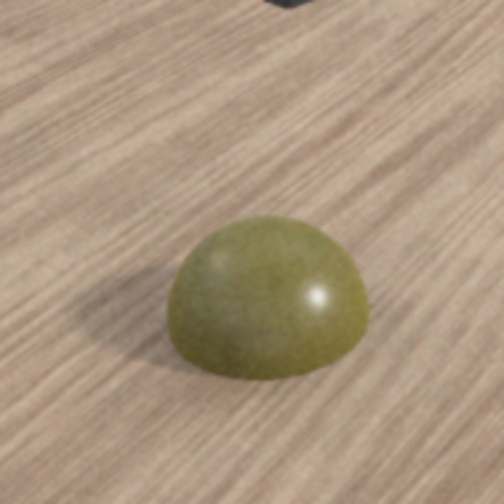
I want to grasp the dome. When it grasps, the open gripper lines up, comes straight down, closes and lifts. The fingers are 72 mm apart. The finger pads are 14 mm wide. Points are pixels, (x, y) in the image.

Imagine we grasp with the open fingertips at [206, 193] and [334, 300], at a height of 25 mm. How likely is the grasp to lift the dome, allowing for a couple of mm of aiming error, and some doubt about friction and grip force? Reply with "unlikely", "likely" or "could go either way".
unlikely
